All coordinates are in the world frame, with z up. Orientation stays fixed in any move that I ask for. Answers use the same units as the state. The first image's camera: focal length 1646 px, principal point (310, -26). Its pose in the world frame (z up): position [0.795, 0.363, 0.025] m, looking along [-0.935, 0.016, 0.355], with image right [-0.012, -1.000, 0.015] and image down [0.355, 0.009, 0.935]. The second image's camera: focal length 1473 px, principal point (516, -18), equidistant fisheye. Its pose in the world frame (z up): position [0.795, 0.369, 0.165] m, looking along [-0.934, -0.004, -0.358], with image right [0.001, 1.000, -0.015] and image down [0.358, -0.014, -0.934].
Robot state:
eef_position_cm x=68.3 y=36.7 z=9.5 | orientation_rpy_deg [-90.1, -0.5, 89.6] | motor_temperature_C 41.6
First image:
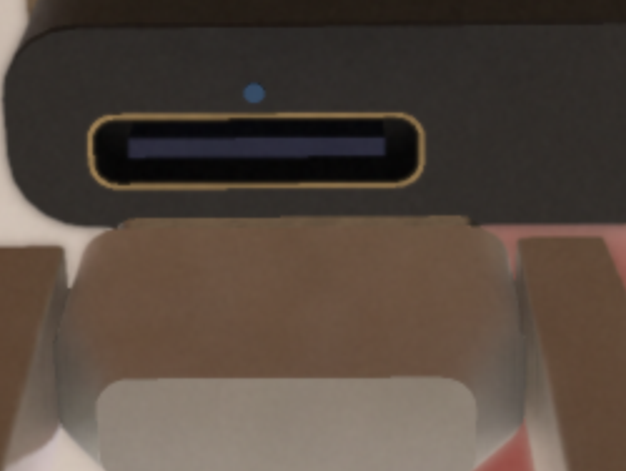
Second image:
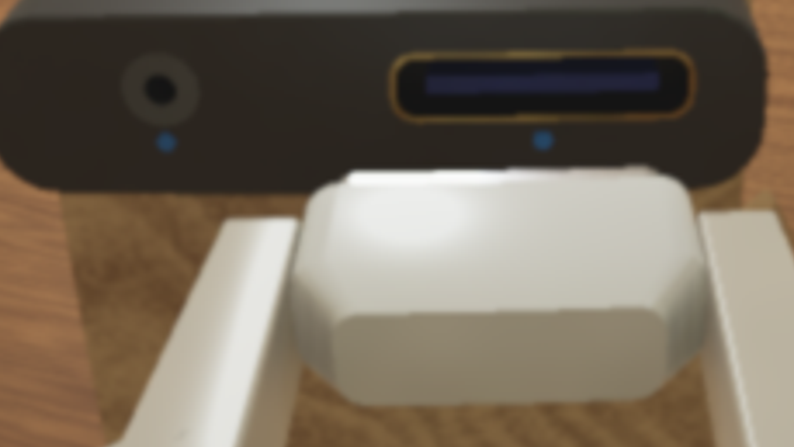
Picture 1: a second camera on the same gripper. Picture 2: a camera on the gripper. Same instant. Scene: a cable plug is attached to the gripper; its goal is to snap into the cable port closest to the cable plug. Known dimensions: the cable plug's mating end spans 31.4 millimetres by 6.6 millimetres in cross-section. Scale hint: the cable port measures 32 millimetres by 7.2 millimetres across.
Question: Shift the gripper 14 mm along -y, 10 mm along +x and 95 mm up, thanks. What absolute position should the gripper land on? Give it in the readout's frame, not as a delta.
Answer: x=69.3 y=35.3 z=19.0
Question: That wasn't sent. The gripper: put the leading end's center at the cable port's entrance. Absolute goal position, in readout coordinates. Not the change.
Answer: x=66.1 y=37.2 z=9.7
